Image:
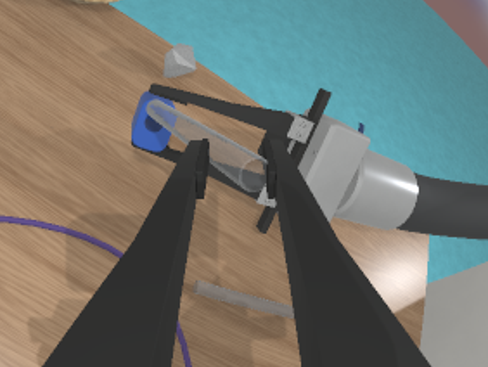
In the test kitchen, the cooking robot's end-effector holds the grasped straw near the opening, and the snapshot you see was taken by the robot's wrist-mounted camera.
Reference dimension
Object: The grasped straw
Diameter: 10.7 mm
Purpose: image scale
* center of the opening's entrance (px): (154, 122)
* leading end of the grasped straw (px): (155, 108)
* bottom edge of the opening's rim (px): (154, 132)
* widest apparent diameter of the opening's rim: 20 px
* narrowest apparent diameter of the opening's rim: 19 px
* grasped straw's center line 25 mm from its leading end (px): (165, 115)
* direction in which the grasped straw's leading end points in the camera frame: [-0.40, -0.29, 0.87]
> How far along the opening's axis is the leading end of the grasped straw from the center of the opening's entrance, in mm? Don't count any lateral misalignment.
Unclear at this size: roughly 8 to 34 mm. A closer look would settle it.
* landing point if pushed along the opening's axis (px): (153, 102)
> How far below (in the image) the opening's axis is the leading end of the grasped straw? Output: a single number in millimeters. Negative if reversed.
-13
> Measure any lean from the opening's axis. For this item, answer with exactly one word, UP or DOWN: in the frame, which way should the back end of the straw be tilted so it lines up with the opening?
DOWN
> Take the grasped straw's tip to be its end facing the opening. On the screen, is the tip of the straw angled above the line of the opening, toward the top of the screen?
No
